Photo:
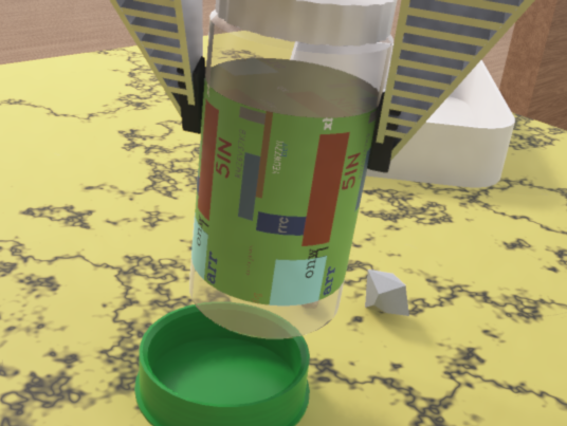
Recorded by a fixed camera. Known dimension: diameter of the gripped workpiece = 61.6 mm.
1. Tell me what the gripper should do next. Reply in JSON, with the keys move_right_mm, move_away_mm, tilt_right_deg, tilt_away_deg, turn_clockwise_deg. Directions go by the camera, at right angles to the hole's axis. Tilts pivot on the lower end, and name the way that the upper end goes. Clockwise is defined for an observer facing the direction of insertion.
{"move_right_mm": -14.4, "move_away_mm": -6.0, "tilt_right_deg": -2, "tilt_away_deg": 1, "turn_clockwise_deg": 0}

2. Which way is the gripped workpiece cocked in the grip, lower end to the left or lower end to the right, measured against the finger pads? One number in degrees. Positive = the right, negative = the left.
0.0

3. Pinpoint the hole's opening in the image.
(225, 349)

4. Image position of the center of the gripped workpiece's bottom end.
(264, 295)

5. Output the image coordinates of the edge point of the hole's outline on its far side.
(229, 306)

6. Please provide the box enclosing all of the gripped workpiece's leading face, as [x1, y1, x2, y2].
[194, 258, 333, 338]

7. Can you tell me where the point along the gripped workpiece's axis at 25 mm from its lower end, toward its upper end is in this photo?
(271, 243)

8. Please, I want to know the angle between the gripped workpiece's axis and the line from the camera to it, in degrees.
56.1

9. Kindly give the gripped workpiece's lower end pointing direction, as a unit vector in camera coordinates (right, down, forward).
[-0.12, 0.85, 0.51]

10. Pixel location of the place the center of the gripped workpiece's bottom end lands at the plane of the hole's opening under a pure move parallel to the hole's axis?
(259, 342)

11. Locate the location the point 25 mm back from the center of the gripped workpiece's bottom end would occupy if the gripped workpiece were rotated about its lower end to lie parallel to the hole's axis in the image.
(268, 242)
